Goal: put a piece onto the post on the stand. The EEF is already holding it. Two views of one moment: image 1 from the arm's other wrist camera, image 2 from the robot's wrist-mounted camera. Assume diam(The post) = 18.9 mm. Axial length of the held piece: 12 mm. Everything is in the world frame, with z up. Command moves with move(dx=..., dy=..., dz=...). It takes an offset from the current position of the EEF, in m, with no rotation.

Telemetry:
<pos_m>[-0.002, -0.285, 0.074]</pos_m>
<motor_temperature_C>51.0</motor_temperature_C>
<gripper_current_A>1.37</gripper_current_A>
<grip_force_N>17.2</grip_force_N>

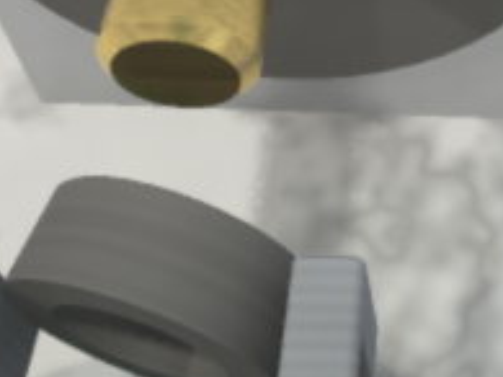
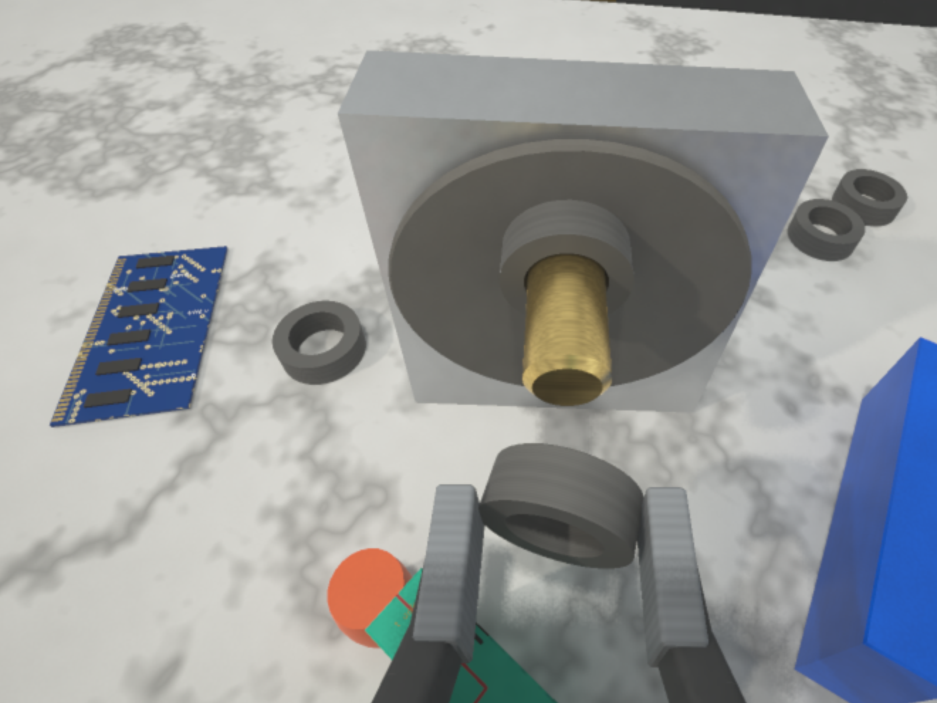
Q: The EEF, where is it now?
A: [-0.002, -0.285, 0.074]
